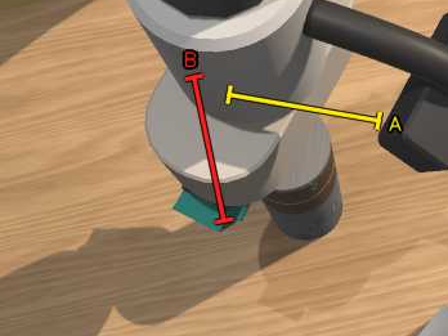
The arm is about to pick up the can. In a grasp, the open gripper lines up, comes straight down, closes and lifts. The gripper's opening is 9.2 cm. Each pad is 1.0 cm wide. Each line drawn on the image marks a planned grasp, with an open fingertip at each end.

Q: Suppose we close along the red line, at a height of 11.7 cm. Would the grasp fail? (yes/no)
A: yes
